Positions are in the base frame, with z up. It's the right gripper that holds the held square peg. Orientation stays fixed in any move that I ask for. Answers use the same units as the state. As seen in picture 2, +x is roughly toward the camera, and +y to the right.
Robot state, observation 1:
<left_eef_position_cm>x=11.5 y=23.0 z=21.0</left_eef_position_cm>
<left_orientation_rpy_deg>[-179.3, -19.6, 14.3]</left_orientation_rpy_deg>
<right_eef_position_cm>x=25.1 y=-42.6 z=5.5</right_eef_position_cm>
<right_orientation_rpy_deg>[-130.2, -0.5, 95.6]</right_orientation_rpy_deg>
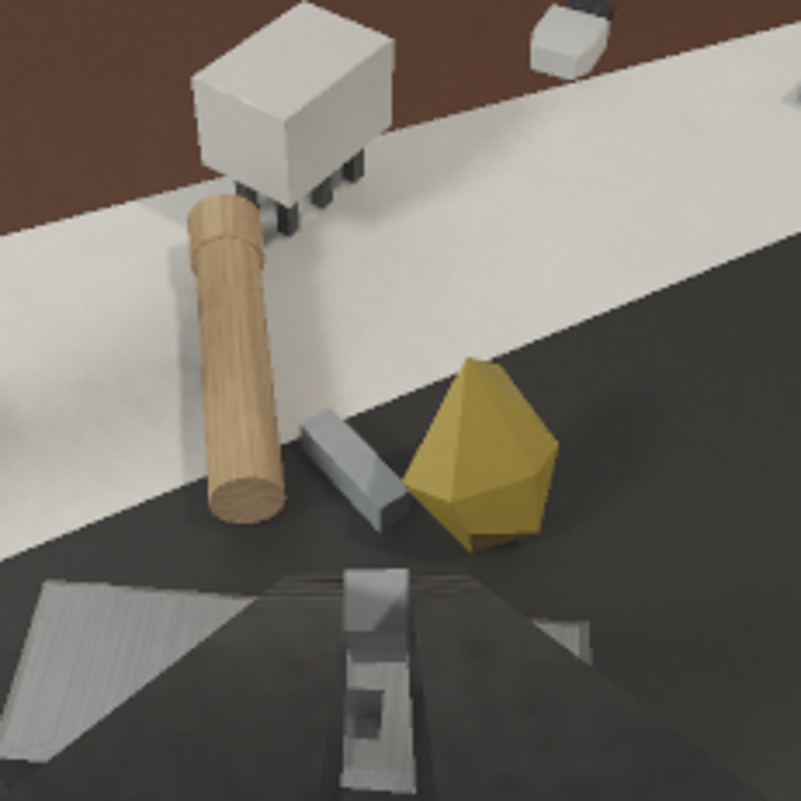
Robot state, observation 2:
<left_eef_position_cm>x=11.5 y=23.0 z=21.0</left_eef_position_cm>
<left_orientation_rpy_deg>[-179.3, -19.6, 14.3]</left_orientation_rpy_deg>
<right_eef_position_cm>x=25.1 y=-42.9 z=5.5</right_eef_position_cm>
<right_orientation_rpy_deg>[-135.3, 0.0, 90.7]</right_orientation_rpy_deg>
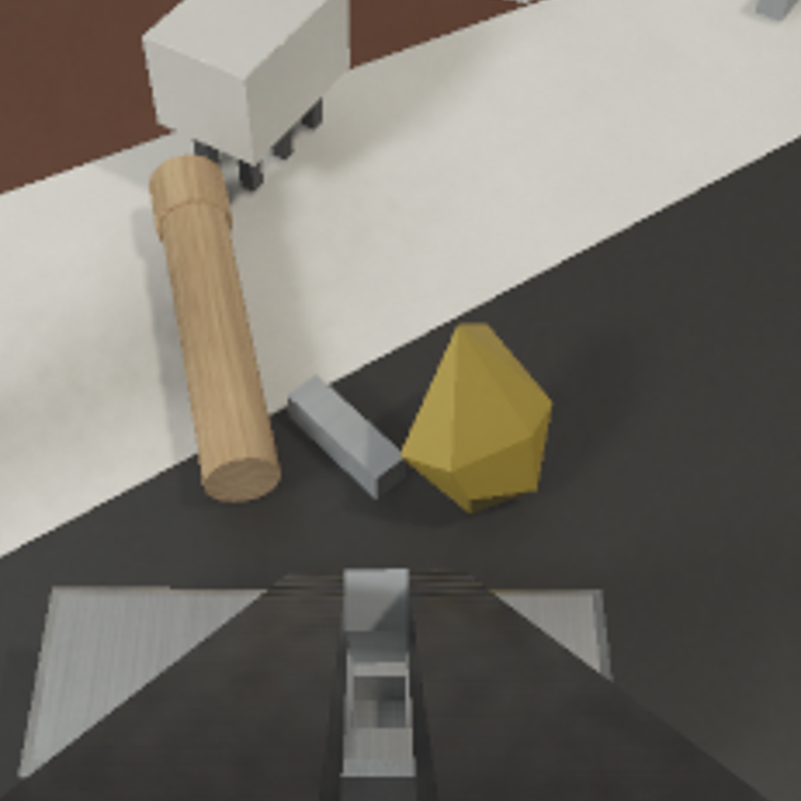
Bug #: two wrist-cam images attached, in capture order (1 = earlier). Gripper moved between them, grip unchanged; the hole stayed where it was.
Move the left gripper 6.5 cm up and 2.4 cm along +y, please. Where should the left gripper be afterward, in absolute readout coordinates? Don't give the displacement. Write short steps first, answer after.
Now at x=11.5 y=23.0 z=21.0
Move by x=0.0 y=2.4 z=6.5
x: 11.5 + 0.0 = 11.5
y: 23.0 + 2.4 = 25.4
z: 21.0 + 6.5 = 27.5
So: x=11.5 y=25.4 z=27.5

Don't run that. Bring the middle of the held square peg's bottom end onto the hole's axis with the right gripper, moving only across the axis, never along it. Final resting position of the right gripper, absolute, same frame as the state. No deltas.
x=25.4 y=-42.9 z=5.5

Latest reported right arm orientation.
[-135.3, 0.0, 90.7]
